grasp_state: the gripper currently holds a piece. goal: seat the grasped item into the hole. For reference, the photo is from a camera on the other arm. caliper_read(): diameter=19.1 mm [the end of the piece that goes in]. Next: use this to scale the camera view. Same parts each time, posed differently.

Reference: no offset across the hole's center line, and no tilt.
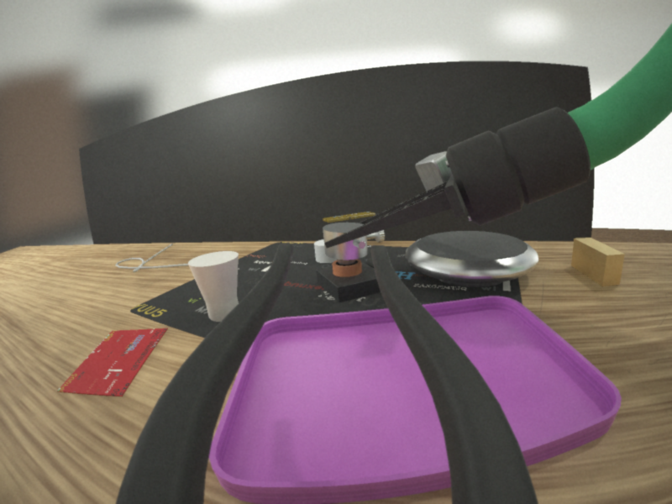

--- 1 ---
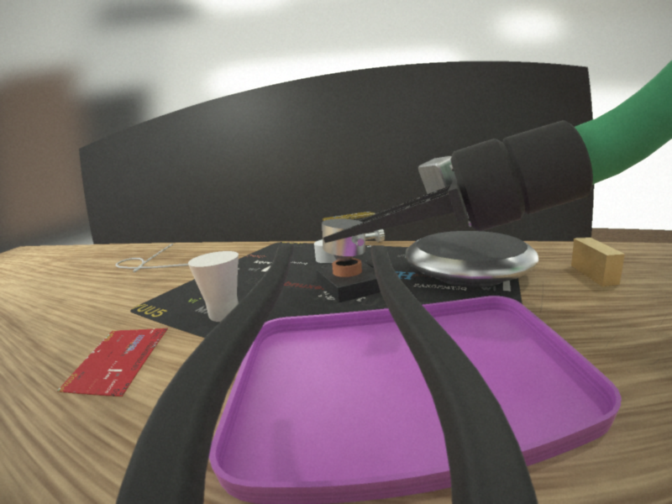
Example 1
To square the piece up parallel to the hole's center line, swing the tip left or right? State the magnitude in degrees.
right, 4°
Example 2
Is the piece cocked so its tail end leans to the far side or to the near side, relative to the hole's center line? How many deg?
0°

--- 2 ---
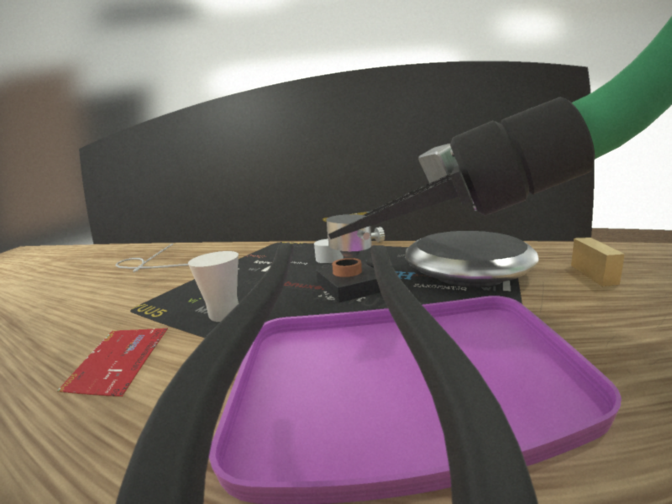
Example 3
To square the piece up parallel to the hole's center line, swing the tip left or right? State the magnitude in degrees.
0°
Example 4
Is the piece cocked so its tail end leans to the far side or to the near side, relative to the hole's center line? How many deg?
0°

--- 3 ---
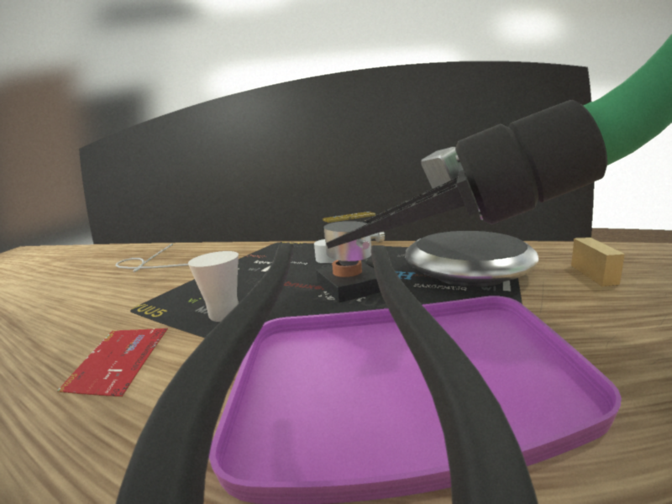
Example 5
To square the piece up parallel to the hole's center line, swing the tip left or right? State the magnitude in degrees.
0°
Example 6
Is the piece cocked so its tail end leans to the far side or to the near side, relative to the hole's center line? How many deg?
0°

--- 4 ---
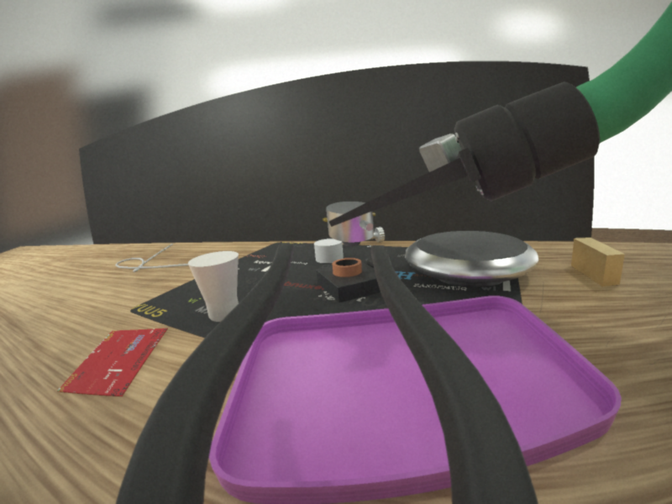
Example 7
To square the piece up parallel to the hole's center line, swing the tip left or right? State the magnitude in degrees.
left, 1°
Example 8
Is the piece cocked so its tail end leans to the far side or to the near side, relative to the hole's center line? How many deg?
near side, 6°

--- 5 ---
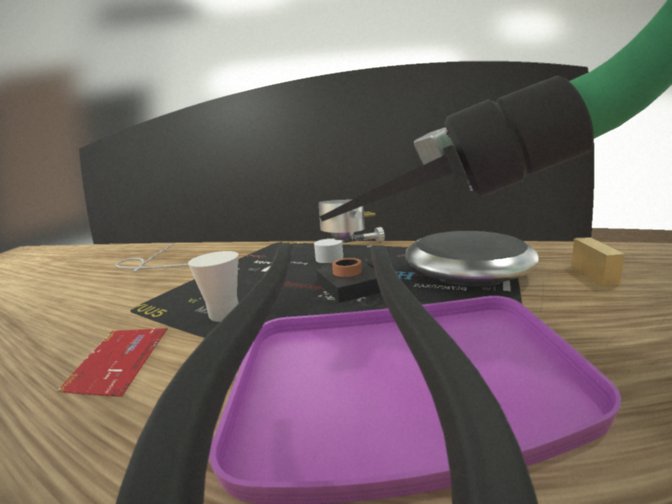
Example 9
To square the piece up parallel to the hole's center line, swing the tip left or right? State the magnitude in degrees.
right, 1°
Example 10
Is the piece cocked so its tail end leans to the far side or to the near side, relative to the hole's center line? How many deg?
far side, 3°

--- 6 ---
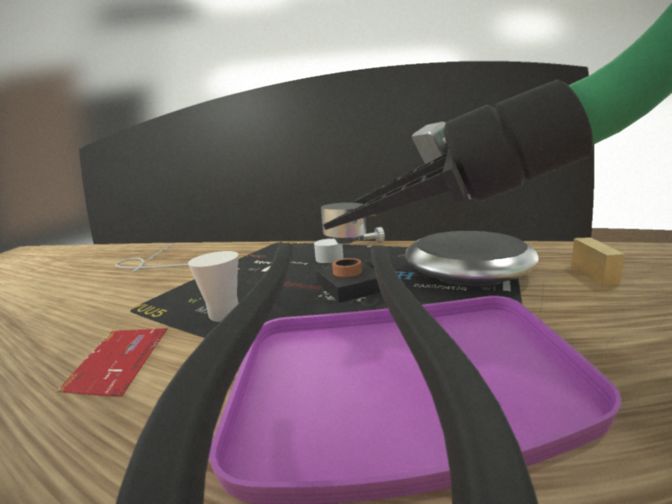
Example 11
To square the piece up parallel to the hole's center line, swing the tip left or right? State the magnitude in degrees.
0°
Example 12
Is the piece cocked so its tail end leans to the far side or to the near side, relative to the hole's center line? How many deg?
0°

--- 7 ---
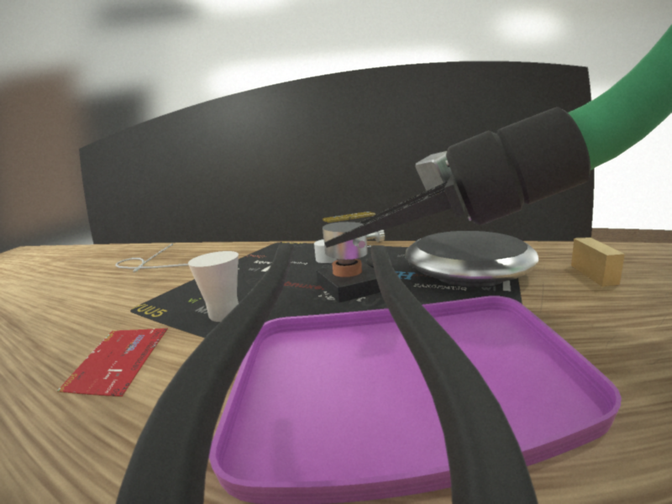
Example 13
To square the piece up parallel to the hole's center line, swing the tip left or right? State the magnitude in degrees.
0°
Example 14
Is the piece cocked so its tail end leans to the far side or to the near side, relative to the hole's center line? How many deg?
0°
